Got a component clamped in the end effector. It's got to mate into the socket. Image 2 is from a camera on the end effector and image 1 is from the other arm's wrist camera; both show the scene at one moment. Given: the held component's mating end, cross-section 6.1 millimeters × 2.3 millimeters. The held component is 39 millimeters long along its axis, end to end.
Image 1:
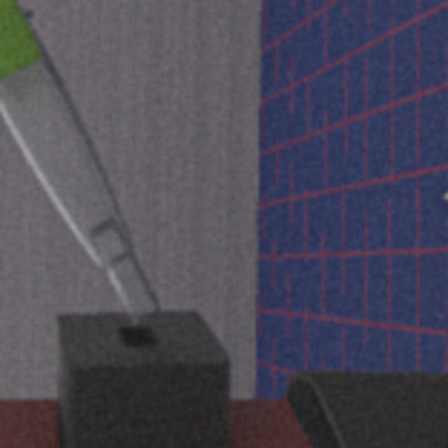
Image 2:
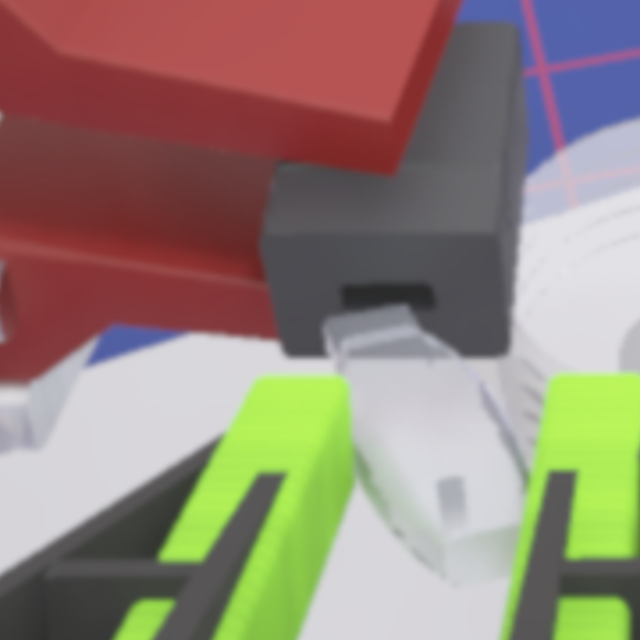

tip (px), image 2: (365, 326)
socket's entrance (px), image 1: (137, 336)
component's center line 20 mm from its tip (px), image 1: (39, 111)
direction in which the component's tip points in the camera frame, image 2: [-0.32, -0.21, 0.93]
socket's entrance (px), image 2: (387, 297)

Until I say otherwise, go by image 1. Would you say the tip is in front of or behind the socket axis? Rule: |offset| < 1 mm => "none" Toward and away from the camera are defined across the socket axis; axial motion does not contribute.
in front

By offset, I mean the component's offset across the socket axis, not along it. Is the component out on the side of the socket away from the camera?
No

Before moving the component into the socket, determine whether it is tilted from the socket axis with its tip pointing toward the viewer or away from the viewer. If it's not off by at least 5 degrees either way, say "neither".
toward
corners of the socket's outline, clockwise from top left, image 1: (116, 326), (150, 325), (160, 346), (124, 347)

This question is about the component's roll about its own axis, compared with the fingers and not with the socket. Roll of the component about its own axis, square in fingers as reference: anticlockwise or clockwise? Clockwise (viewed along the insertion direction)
anticlockwise
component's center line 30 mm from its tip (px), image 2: (455, 489)
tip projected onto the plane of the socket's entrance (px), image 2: (369, 305)
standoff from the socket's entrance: 2.1 mm
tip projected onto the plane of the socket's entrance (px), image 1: (148, 340)

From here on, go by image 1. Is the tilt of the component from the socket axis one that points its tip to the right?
yes

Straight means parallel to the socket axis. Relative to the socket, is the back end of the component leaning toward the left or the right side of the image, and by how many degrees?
Toward the left side, 28 degrees
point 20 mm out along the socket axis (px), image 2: (354, 520)

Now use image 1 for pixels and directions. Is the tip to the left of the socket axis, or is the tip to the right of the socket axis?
right

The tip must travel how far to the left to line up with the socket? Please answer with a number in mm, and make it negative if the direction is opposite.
0.9
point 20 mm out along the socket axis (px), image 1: (137, 101)
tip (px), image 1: (148, 316)

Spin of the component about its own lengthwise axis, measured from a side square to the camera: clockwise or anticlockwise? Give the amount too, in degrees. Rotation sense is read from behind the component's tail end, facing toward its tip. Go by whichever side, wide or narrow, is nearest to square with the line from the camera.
anticlockwise, 4 degrees
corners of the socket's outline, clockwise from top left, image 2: (338, 283), (433, 283), (436, 311), (343, 312)

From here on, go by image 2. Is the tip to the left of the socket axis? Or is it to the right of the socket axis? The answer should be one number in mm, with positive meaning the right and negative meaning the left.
-1.3
